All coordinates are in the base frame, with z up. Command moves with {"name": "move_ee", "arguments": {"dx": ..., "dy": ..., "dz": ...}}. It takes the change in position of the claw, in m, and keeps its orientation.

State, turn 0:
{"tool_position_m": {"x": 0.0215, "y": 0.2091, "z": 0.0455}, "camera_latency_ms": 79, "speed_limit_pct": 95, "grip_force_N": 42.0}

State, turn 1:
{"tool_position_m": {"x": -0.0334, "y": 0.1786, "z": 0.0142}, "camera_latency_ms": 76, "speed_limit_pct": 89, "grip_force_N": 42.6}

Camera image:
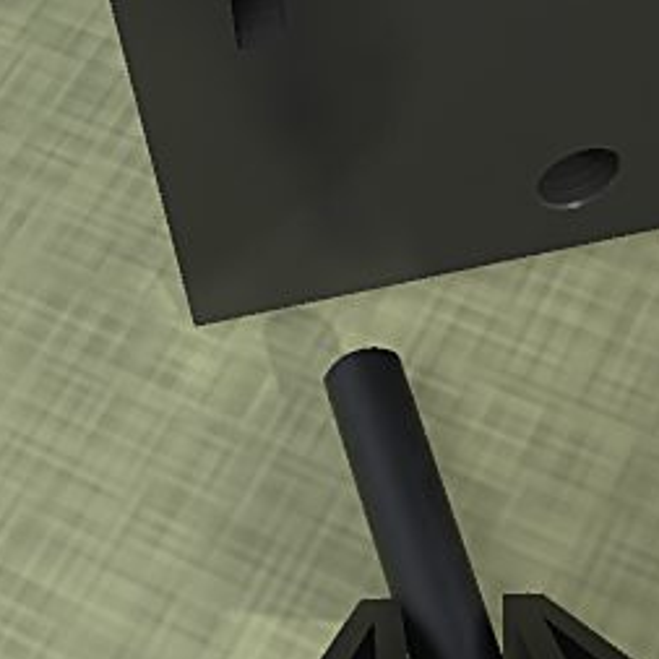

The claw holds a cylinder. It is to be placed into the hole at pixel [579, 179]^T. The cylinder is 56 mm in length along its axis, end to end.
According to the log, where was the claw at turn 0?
{"x": 0.0215, "y": 0.2091, "z": 0.0455}
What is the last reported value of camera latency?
76 ms
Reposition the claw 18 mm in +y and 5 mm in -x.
{"name": "move_ee", "arguments": {"dx": -0.0050, "dy": 0.0180, "dz": 0.0000}}
